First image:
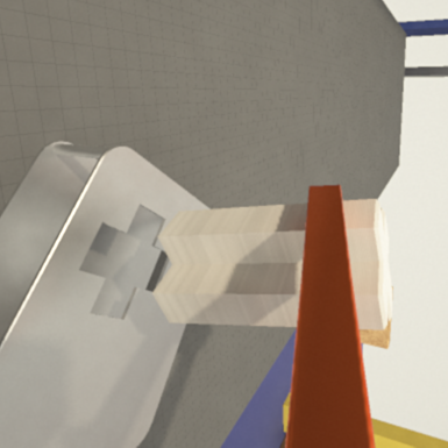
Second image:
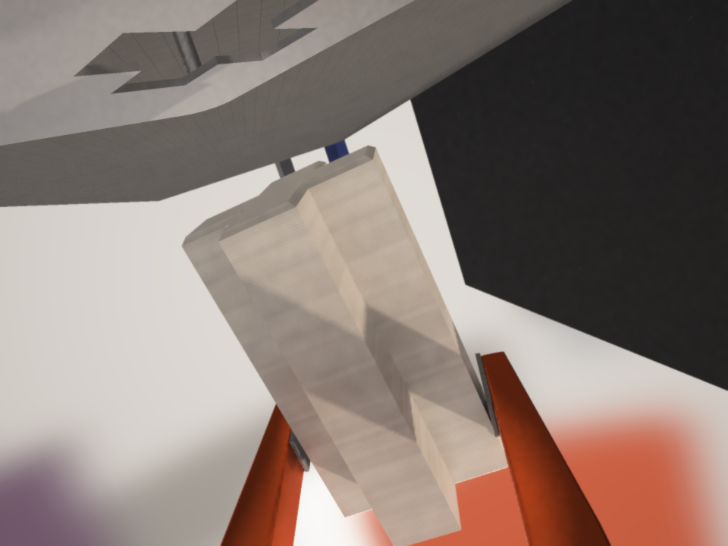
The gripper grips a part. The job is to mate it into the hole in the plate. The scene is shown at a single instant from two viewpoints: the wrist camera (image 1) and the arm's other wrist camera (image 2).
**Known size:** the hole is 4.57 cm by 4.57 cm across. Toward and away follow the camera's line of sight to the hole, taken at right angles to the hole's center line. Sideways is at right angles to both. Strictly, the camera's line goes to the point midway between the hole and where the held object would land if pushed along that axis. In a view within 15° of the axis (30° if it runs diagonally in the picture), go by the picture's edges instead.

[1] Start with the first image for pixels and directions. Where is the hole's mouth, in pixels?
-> (132, 260)
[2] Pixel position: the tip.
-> (186, 265)
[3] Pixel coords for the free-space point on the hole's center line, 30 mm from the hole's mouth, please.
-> (189, 272)
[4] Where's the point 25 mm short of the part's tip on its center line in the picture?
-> (243, 264)
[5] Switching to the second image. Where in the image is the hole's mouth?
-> (208, 49)
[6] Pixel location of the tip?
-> (278, 190)
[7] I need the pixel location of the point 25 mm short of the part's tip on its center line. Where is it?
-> (331, 293)
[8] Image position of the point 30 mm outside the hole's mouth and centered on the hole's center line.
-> (262, 198)
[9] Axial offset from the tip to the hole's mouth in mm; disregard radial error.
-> 30 mm
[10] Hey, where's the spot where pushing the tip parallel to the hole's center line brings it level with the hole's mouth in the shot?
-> (226, 43)
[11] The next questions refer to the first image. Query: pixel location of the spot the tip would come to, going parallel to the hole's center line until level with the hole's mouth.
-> (129, 253)
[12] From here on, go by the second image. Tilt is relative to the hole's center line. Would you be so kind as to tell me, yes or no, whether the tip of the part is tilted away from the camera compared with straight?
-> No
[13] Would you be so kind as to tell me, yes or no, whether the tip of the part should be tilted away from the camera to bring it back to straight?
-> Yes
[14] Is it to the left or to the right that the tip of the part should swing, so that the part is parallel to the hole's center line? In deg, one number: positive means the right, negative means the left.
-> 8
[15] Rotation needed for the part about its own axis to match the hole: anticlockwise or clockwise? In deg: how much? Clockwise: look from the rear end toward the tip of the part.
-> 31° anticlockwise
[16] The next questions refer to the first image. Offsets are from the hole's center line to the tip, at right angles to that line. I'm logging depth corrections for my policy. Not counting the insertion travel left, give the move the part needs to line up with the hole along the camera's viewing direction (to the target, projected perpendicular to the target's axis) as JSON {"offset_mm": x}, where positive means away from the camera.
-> {"offset_mm": 3}
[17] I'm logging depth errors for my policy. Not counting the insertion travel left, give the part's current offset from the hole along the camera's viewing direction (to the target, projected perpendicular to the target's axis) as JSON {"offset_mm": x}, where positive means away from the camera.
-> {"offset_mm": -3}
